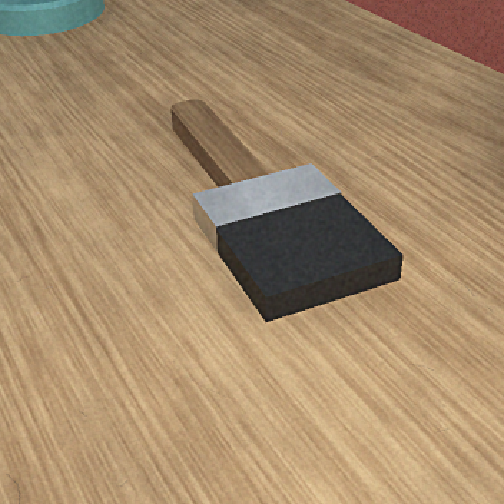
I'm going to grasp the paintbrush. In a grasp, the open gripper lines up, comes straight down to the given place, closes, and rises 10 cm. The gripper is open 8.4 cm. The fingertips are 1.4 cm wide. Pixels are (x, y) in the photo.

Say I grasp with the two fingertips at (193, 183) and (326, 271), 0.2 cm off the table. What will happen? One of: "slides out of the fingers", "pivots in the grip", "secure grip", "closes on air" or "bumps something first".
bumps something first
